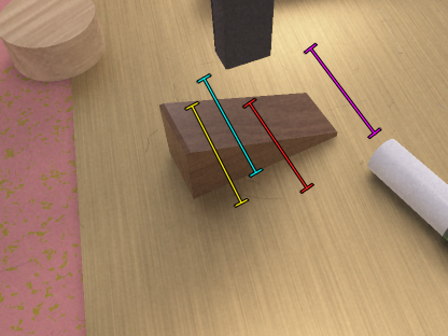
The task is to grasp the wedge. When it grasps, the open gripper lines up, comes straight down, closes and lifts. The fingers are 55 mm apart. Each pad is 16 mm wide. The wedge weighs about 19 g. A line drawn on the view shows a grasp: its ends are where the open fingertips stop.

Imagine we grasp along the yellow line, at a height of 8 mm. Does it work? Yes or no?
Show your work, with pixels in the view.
Open fingertips: (192, 105) and (241, 202)
Way in: clear.
The fingers overlap it by 21 mm from their tips.
Width at the pads: 27 mm
Once gripped, the pads press on it head-on.
Weight: about 19 g
Center of mass: (234, 137), 10 mm horizontally from the middle of where it's gripped
The pads can hold that.
Answer: Yes
